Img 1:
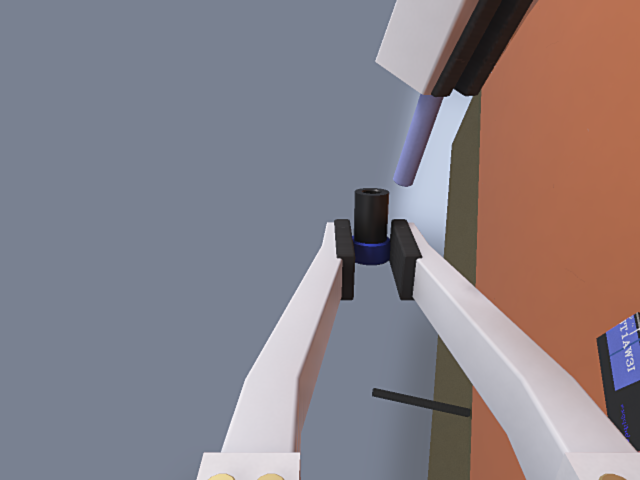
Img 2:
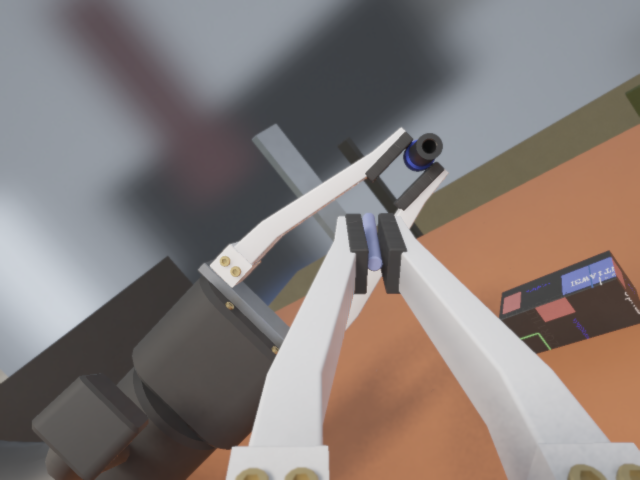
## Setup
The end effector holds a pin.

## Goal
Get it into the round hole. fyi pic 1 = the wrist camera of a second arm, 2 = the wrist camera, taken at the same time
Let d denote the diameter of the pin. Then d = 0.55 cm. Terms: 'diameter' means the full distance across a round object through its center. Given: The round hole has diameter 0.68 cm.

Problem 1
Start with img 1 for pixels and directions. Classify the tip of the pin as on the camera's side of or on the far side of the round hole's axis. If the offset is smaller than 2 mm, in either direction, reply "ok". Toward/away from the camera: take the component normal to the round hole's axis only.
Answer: Camera's side
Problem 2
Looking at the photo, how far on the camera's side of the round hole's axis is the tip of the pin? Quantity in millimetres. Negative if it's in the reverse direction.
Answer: +47
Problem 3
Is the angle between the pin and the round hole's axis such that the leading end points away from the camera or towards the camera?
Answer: Away
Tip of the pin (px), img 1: x=402, y=182
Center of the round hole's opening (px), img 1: x=371, y=191
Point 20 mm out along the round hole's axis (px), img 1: x=373, y=138
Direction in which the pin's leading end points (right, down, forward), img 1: [-0.19, 0.79, 0.58]
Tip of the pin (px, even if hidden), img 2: x=368, y=218
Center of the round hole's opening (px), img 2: x=429, y=146
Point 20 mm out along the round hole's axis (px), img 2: x=440, y=136
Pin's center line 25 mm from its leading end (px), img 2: x=370, y=235
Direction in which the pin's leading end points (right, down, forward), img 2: [0.07, -0.33, 0.94]
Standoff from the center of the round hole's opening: 13 mm
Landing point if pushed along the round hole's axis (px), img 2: x=365, y=220
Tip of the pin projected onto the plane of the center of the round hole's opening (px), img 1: x=399, y=229
